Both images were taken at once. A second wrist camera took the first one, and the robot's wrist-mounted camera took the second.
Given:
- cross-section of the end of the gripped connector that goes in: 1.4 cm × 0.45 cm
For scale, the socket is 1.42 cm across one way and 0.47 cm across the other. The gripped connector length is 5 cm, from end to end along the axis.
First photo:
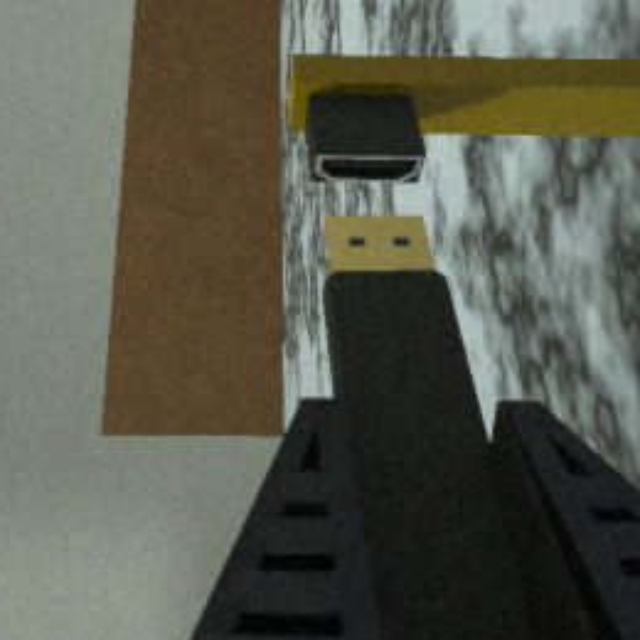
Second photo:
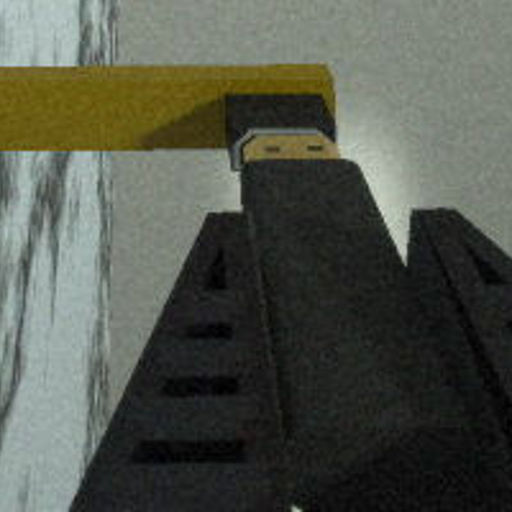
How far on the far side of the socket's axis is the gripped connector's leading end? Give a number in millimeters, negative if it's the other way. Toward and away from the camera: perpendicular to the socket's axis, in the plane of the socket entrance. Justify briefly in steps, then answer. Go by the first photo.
The first photo: tip at (372, 223), socket at (367, 169)
The second photo: tip at (290, 149), socket at (284, 149)
Let g be the gap along the axis, d the offset away from the first photo's camera, and s the offset to the right in the first photo
s ≈ -0.7 mm
In the first photo it looks 7.5 mm out along the axis: 0.81 g + 0.59 d = 7.5
In the second photo it looks 0.2 mm out along the axis: 0.47 g - 0.88 d - 0.05 s = 0.2
Solving: g = 6.8 mm, d = 3.4 mm
Answer: 3.4
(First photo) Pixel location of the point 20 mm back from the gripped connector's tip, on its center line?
(398, 370)
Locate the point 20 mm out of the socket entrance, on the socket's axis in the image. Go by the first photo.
(390, 300)
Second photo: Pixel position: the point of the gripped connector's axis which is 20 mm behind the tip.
(315, 235)
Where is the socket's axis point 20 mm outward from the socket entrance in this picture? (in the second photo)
(308, 228)
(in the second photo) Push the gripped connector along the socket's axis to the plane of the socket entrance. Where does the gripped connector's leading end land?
(283, 127)
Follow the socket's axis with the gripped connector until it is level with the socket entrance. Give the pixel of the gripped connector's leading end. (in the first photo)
(365, 183)
